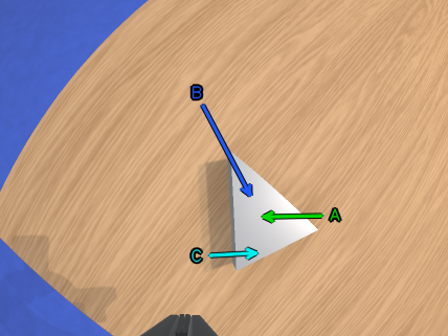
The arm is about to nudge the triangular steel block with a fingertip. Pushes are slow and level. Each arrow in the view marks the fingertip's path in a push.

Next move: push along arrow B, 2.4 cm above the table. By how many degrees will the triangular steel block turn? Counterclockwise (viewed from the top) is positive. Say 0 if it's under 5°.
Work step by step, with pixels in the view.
The push goes from (202, 105) to (249, 194).
In the view, it goes mostly down.
The center of mass is at (259, 216).
The push's line passes through the center of mass.
Pushing down, through the center of mass, slides it with almost no turn.
Answer: 0
